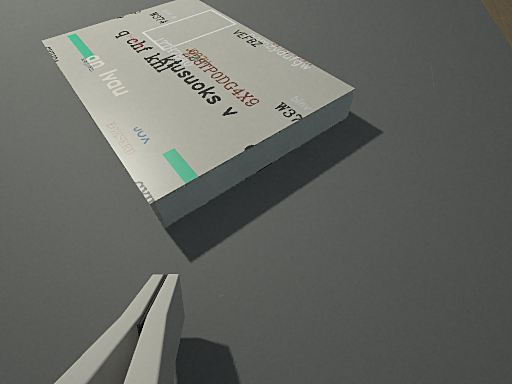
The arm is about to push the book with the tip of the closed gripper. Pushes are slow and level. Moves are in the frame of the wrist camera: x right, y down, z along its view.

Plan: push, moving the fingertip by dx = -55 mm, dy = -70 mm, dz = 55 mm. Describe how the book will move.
It slides along with almost no turn.
